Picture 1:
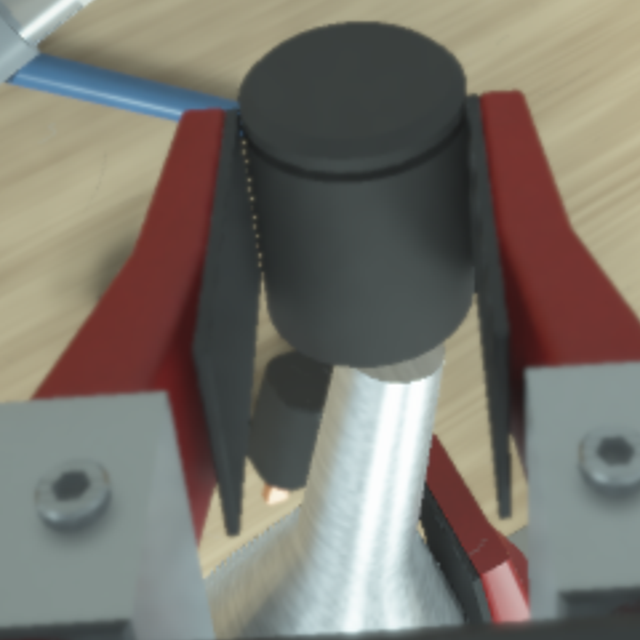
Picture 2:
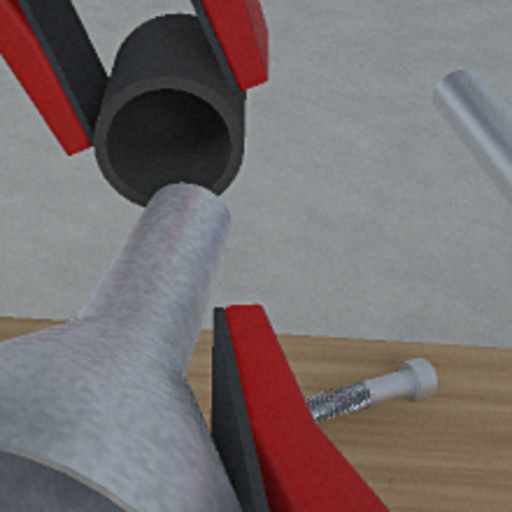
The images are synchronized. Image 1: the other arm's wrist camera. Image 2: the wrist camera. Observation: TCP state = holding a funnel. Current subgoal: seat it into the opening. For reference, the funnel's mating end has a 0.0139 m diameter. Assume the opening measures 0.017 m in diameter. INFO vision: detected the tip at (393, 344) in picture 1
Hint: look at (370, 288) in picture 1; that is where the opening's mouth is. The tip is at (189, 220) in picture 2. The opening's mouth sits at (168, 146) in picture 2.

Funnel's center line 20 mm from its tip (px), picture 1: (367, 474)
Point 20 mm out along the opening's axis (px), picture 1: (383, 429)
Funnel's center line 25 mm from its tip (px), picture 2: (133, 339)
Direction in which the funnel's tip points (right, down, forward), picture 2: [0.33, -0.51, 0.79]
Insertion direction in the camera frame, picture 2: [0.14, -0.48, 0.87]
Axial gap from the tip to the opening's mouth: 13.1 mm
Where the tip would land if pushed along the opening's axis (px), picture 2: (194, 173)
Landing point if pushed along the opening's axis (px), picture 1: (385, 251)
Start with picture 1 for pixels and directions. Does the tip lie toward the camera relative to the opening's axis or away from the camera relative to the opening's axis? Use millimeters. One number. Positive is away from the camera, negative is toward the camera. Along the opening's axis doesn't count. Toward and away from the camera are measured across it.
5.1
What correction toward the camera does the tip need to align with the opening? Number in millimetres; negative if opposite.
5.1
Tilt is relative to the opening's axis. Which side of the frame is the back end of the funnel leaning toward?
Left
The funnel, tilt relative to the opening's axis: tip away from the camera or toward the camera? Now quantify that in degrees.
Away, 1°
